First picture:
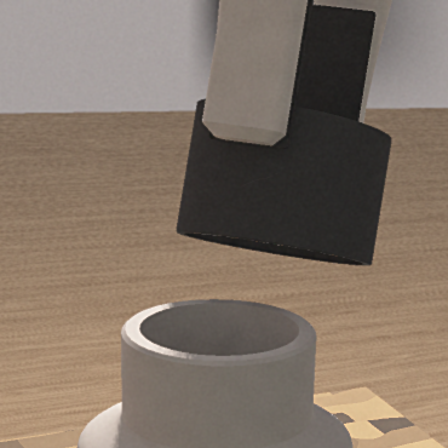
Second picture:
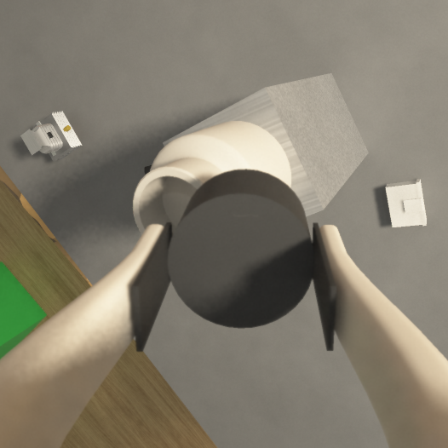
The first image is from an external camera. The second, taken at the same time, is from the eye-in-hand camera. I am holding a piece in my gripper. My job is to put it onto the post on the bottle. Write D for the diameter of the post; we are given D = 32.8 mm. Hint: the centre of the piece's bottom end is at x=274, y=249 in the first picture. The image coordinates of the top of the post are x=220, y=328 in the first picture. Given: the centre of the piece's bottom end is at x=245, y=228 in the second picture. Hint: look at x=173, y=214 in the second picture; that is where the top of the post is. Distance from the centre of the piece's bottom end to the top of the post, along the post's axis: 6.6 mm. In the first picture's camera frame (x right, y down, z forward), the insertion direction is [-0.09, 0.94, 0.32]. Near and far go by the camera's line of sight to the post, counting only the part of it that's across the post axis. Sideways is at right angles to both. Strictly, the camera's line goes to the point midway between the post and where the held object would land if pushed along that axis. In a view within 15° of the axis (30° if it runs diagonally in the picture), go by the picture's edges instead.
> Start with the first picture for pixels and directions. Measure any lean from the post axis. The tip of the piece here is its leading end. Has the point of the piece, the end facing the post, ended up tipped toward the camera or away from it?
Toward the camera

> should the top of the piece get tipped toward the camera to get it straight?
yes

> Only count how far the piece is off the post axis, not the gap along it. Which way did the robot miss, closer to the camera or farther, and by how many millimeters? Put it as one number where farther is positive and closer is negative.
+27.3 mm

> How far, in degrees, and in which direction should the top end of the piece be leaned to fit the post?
8° to the left
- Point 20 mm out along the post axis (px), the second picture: x=138, y=235
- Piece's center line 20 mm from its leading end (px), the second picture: x=242, y=255
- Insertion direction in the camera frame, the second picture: [0.33, -0.26, 0.91]
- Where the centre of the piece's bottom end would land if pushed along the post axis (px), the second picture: x=253, y=221
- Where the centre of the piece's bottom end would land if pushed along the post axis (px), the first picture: x=273, y=282
